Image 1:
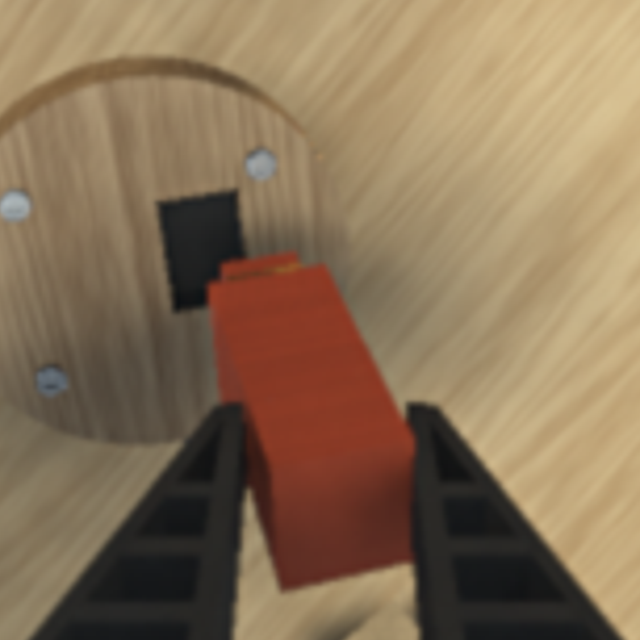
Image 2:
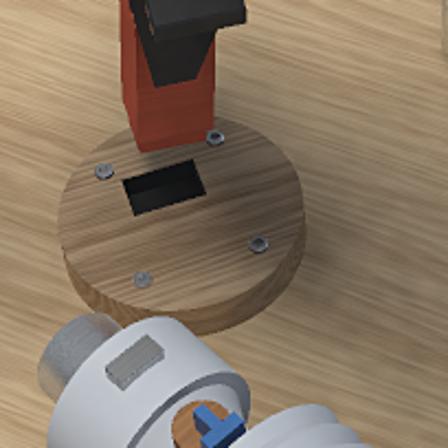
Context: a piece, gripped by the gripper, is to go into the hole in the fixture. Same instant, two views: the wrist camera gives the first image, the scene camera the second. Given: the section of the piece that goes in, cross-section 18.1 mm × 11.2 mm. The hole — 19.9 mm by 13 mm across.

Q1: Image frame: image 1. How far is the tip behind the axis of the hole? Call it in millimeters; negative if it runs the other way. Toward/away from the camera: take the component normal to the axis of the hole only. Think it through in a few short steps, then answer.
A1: Image 1: tip at [260, 305], hole at [204, 252]
Image 2: tip at [167, 132], hole at [163, 187]
Let g be the gap along the axis, d the offset away from image 1's camera, and s the offset to the right in image 1
s ≈ 5.4 mm
In image 1 it looks 10.3 mm out along the axis: 0.43 g + 0.9 d - 0.03 s = 10.3
In image 2 it looks 13.7 mm out along the axis: 0.64 g + 0.25 d + 0.72 s = 13.7
Solving: g = 13.3 mm, d = 5.3 mm
Answer: 5.3
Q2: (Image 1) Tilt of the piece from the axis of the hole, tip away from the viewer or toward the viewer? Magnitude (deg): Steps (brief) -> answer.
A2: If it were straight, the piece would be seen about 29° from end-on
It's seen about 35° from end-on
Its back end leans 35 - 29 = 6° away from the viewer, so its tip points toward the viewer
Answer: toward, 6 deg
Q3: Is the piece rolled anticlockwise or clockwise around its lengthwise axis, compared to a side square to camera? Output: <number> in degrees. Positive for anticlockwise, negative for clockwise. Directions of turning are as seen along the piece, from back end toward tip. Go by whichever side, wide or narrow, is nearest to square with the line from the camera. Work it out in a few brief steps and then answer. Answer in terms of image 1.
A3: Across its tip, its midline runs from [226, 311] to [294, 299]
Square to the camera, that would run from [228, 318] to [293, 292]
So it's rolled about 14° clockwise
Answer: -14
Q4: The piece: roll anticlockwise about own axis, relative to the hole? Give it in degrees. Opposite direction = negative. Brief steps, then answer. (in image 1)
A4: Across its tip, its midline runs from [226, 311] to [294, 299]
Matched to the hole, that would run from [226, 312] to [294, 298]
So it's rolled about 1° clockwise
Answer: -1
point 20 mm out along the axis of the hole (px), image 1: [222, 308]
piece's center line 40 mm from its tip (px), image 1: [329, 478]
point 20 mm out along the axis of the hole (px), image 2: [155, 137]
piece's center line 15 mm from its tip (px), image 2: [167, 91]
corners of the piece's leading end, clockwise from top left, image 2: [130, 125], [194, 112], [204, 140], [140, 153]
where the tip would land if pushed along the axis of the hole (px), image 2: [172, 165]
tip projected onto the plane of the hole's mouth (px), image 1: [247, 269]
